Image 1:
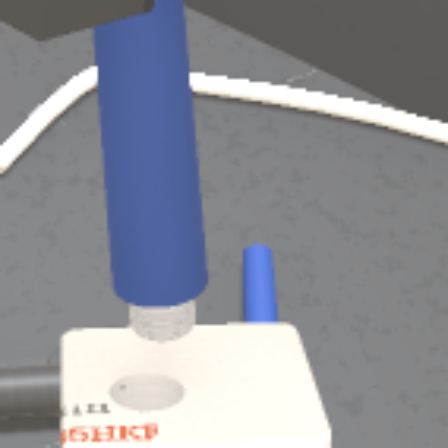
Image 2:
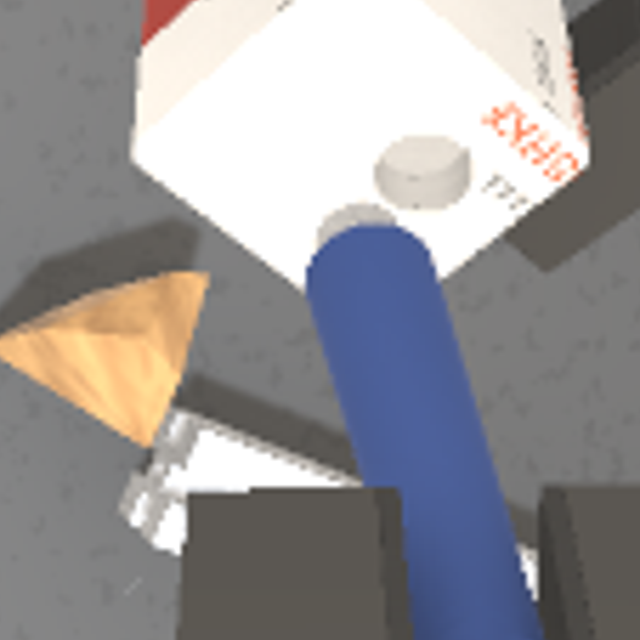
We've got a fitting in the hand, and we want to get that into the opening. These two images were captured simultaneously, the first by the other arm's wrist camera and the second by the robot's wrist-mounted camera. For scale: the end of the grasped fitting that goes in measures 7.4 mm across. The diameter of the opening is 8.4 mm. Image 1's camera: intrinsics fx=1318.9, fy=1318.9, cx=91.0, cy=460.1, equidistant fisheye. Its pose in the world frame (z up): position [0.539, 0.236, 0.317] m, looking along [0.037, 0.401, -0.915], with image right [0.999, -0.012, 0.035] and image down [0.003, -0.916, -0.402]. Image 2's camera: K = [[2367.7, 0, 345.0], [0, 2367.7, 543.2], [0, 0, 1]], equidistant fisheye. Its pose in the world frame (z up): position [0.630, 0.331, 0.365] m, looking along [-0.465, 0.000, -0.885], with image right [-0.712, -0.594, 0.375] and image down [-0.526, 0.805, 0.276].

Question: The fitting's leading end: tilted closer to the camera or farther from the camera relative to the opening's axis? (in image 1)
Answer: farther

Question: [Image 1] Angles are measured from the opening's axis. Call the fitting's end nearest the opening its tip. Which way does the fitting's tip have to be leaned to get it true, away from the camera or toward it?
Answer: Toward

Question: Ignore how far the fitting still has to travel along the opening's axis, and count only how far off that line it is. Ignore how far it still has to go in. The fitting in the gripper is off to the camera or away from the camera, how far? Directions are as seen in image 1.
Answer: Away from the camera, 6.0 mm.

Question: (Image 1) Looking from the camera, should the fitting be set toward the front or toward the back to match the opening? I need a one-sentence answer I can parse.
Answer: It should be set toward the front.

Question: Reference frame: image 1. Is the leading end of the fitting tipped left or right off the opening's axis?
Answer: right

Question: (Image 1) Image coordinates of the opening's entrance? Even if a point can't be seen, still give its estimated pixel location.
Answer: (147, 391)

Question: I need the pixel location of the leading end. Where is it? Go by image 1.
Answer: (163, 323)

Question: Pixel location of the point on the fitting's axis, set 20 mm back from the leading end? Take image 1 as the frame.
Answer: (151, 168)

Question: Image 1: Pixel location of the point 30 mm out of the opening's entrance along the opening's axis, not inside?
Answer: (144, 136)

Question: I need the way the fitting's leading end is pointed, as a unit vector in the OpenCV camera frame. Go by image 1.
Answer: [0.10, 0.76, 0.65]

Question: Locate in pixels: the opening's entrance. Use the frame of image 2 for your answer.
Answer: (423, 173)

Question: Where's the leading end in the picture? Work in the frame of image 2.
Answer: (357, 237)

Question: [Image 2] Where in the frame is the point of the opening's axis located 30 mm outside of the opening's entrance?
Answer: (444, 408)

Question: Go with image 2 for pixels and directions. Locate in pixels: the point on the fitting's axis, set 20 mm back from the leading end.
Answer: (402, 384)

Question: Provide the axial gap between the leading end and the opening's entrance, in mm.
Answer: 5.5

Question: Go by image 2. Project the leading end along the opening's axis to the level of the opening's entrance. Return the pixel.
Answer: (355, 198)

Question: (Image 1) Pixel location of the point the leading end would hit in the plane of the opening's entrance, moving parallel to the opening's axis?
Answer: (163, 365)
